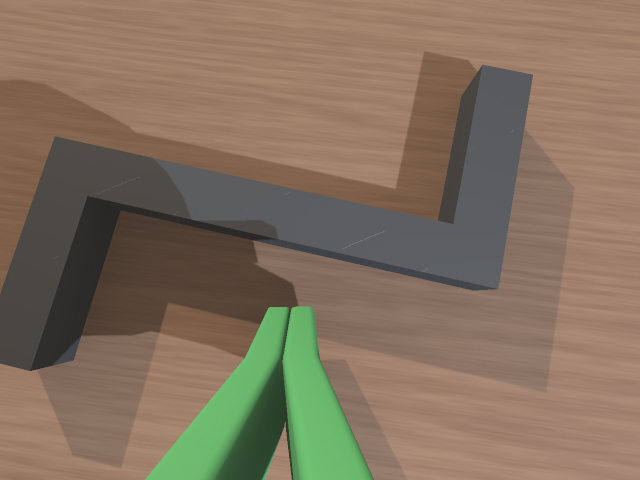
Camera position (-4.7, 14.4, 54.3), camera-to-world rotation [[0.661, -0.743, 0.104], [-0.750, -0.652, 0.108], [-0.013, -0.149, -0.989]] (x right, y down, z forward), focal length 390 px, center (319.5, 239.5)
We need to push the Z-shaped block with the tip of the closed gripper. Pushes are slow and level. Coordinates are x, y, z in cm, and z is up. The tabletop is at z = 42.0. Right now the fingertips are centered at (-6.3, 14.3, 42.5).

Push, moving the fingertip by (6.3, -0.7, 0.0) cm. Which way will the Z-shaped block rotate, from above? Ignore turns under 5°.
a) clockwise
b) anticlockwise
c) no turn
b

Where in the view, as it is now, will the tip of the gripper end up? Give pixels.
(443, 197)

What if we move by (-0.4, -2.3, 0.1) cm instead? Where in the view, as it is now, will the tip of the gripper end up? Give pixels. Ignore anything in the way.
(341, 405)
